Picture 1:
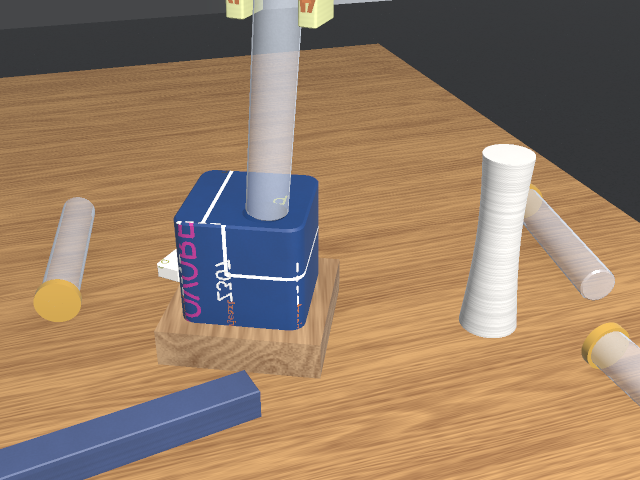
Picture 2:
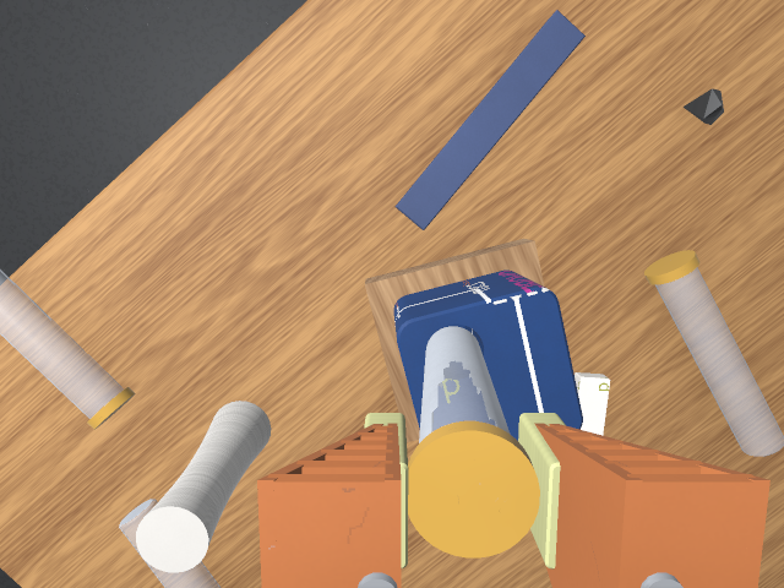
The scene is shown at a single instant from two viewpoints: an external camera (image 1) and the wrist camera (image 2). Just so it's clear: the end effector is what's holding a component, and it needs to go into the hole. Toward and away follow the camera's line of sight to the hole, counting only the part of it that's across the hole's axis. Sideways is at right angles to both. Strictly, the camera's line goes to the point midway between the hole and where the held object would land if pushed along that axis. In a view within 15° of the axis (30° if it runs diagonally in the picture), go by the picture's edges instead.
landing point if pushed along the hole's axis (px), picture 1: [267, 212]
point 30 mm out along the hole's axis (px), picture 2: [467, 375]
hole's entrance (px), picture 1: [265, 212]
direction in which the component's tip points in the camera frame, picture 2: [0.08, -0.13, 0.99]
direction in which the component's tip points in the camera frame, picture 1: [-0.08, 0.84, 0.54]
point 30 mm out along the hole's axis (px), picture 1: [263, 156]
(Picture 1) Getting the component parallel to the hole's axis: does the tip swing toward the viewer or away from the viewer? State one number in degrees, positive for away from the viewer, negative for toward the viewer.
-3.8
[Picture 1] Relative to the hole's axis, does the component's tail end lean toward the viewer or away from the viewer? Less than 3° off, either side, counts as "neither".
toward
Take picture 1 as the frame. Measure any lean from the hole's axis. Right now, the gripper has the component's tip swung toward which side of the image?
Left
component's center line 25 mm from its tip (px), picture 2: [455, 369]
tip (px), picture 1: [266, 210]
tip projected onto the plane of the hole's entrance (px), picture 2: [452, 351]
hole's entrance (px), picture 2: [455, 352]
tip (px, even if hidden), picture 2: [452, 352]
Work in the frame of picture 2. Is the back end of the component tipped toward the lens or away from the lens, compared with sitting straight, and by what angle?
Toward the lens, 3.8°
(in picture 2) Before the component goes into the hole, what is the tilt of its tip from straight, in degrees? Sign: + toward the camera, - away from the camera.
-3.8°
